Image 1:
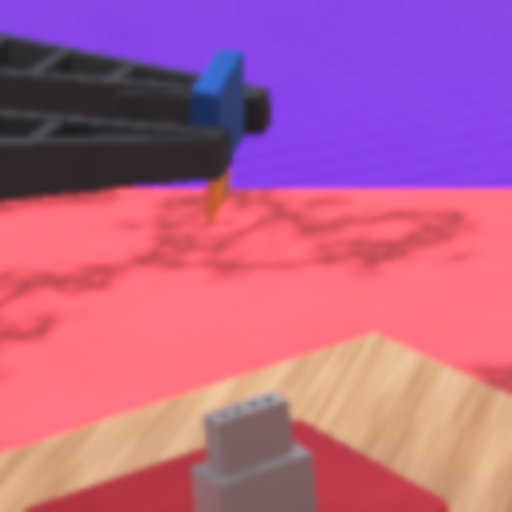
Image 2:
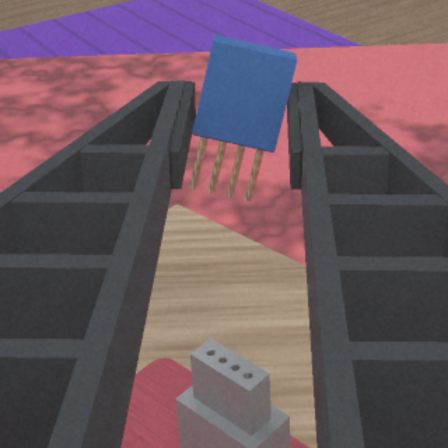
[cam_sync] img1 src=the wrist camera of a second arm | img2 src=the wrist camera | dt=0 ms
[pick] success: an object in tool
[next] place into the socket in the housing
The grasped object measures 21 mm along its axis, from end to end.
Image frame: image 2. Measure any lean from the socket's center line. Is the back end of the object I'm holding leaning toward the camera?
No.
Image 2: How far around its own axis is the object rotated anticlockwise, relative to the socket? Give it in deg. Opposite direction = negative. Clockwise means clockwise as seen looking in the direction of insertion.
+41
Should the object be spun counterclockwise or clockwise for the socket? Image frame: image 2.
Clockwise
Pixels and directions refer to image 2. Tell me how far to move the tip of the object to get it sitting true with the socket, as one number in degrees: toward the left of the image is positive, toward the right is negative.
-16°
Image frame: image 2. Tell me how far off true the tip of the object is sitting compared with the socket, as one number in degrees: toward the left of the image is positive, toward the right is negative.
16°
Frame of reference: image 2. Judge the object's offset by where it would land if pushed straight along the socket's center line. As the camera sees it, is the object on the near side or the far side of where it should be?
the near side
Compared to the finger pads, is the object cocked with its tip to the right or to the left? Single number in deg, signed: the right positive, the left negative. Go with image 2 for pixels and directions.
-13
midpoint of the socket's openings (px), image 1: [245, 406]
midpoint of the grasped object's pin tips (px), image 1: [219, 207]
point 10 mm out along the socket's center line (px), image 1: [238, 342]
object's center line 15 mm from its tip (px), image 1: [218, 110]
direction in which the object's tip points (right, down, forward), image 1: [-0.03, 0.69, 0.72]
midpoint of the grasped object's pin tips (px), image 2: [220, 193]
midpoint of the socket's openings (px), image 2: [229, 363]
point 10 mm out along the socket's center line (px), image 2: [225, 309]
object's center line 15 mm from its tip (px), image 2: [245, 88]
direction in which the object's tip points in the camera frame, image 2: [-0.23, 0.95, 0.21]
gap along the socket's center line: 30 mm
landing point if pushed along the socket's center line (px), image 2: [230, 366]
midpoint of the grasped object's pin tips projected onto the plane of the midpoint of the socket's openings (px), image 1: [240, 407]
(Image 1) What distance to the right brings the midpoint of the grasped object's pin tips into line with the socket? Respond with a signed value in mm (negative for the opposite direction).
+1
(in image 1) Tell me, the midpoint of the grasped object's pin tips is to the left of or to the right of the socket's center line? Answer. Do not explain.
left
